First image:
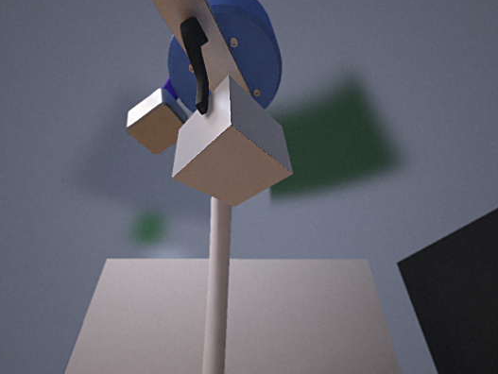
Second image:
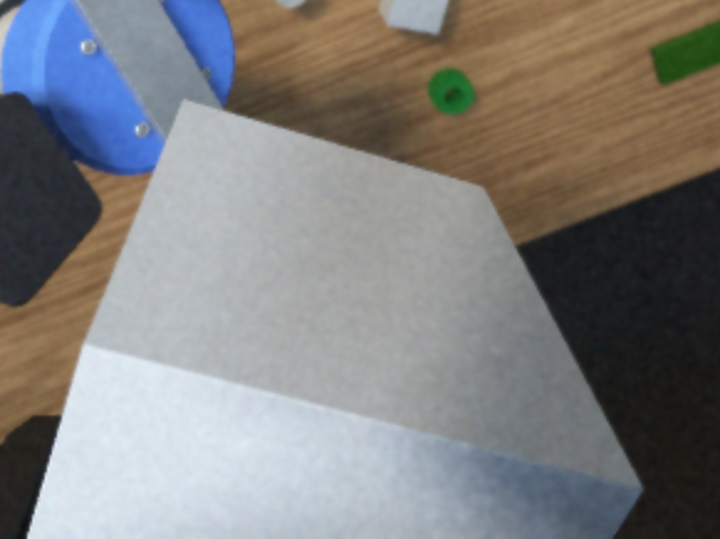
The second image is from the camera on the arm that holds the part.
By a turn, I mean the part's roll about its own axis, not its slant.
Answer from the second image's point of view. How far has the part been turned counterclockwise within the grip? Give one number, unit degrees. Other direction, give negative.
-18.0
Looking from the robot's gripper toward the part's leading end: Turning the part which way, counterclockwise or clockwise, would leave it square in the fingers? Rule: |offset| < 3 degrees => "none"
Counterclockwise
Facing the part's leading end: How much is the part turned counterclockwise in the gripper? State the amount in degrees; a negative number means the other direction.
+18.0
